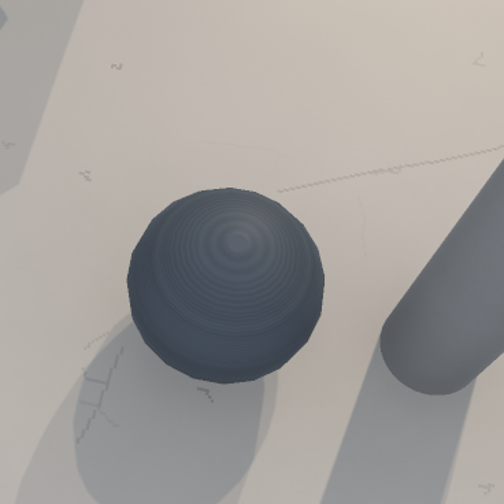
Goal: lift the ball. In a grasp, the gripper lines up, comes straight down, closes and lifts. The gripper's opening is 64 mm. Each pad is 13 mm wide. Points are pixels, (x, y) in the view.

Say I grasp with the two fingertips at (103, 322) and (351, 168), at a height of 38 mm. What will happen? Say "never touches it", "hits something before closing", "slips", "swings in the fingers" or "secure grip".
slips
